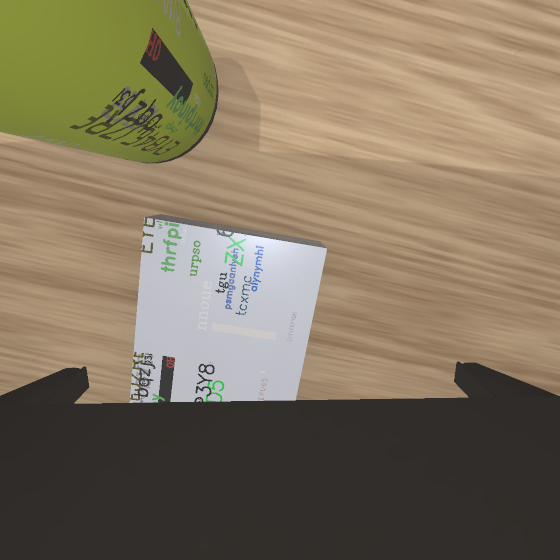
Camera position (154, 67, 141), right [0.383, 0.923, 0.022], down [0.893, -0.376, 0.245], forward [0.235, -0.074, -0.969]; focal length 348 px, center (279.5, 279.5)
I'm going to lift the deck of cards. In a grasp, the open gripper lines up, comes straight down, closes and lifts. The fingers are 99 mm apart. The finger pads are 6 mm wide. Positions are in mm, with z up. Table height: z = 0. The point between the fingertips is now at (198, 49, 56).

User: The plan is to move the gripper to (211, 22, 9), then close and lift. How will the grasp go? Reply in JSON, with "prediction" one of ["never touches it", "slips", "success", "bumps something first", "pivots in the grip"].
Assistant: {"prediction": "success"}

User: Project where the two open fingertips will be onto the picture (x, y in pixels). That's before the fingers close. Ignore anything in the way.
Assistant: (105, 365) and (344, 362)
